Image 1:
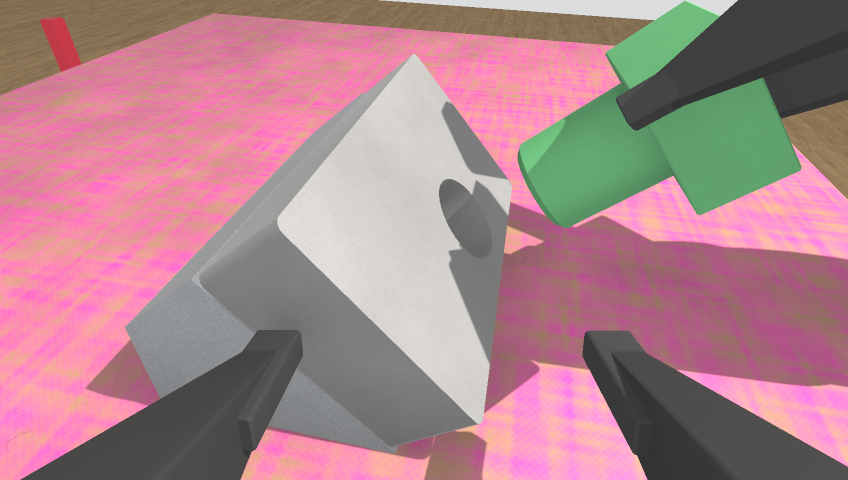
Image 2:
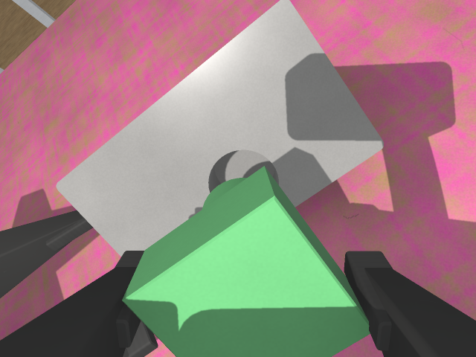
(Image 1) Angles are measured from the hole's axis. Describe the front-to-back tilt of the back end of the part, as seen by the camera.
Leaning away from the camera
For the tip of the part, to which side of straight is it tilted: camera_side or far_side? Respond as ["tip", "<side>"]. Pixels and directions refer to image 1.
["tip", "camera_side"]
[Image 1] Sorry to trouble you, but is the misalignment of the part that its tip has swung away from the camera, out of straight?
No
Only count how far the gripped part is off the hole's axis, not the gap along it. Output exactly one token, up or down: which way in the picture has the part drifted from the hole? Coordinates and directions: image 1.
down
